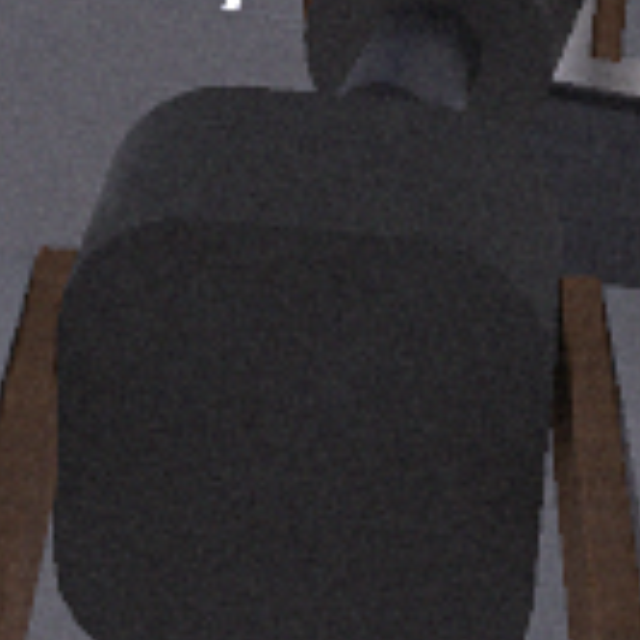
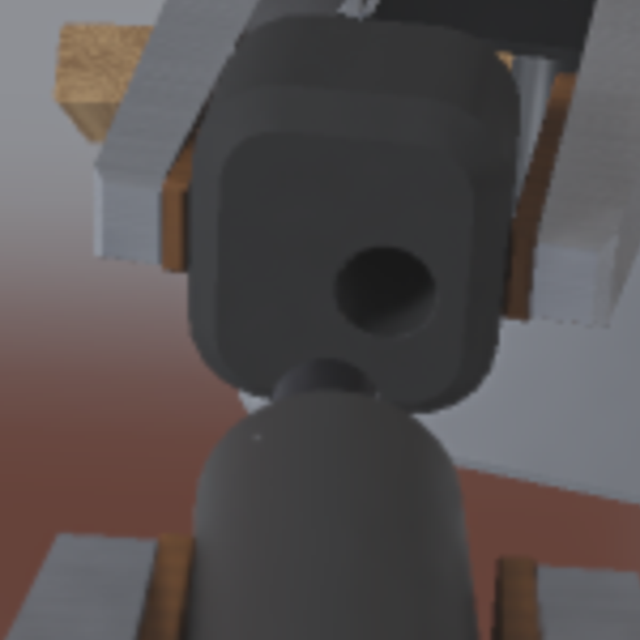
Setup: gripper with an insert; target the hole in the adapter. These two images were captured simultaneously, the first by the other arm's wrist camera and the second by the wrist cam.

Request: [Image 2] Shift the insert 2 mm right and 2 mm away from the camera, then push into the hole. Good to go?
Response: No. Swing the insert's rear end 8° left and 3° away from the camera, pivoting on its leading end. Then make that move, and slide it straight in.

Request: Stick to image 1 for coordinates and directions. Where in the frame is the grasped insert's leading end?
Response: (383, 134)

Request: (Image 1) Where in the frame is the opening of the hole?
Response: (394, 276)

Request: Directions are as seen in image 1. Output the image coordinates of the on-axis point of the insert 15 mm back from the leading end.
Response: (434, 37)

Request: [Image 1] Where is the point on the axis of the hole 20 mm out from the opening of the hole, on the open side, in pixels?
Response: (420, 102)

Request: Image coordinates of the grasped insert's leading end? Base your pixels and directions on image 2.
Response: (325, 404)

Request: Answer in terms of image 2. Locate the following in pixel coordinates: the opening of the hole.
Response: (385, 293)

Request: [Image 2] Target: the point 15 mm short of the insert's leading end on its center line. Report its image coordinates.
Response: (329, 530)

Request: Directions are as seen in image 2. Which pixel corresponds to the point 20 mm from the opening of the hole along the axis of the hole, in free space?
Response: (354, 439)

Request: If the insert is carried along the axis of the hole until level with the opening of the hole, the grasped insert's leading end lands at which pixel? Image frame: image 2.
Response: (359, 265)

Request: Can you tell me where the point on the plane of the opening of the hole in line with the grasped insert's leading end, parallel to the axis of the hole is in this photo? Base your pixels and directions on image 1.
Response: (353, 305)
